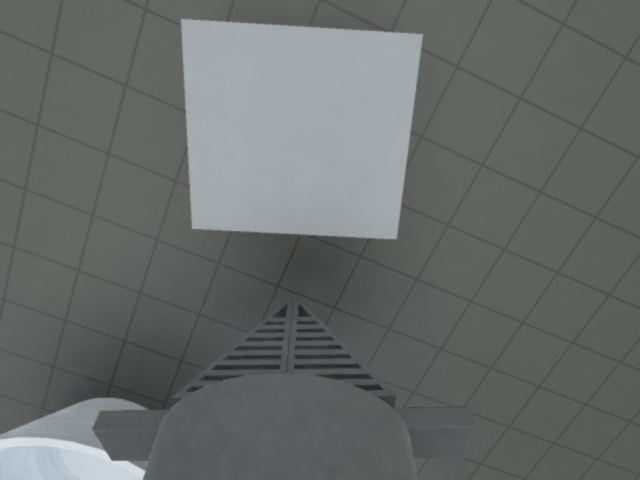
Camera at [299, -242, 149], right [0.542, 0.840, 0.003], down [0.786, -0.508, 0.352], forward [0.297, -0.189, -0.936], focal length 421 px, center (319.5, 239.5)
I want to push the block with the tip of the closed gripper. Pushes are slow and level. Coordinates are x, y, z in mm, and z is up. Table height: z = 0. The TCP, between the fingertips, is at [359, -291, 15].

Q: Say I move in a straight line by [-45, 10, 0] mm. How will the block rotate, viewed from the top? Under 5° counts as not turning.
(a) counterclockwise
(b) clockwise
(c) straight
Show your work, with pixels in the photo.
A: The push goes from [293, 311] to [240, 194].
In the photo, it goes mostly up.
The center of mass is at [300, 132].
The push's line passes left of the center of mass.
Pushing up, left of the center of mass, turns it clockwise.
Answer: b

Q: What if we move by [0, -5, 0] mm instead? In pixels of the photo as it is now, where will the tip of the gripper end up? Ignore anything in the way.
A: [282, 317]
